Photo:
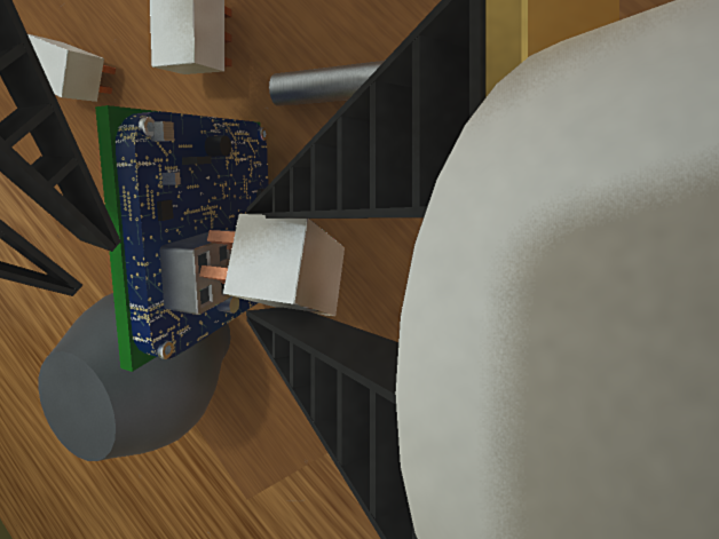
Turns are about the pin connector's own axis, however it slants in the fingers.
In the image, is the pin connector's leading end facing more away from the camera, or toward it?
Away
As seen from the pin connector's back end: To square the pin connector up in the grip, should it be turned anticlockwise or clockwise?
Anticlockwise
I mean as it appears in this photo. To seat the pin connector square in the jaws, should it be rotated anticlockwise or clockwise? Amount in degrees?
Anticlockwise, 17.0°
